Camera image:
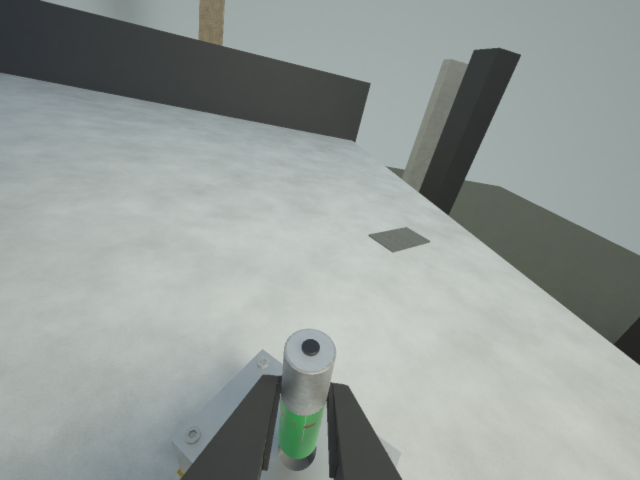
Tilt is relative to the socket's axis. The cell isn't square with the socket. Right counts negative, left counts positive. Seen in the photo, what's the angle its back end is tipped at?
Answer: 2°

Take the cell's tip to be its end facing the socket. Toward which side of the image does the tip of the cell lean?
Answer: Right

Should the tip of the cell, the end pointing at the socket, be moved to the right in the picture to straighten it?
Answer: No

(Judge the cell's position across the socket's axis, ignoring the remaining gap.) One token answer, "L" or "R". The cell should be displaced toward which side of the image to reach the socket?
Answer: R

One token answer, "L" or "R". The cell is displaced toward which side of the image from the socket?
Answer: L

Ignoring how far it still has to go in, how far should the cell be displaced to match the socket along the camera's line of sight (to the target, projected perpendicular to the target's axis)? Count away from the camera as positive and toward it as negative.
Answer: +0.7 mm

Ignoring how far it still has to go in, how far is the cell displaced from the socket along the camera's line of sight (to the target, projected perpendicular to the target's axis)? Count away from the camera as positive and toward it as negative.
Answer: -0.7 mm

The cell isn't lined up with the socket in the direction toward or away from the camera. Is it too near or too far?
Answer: Too near
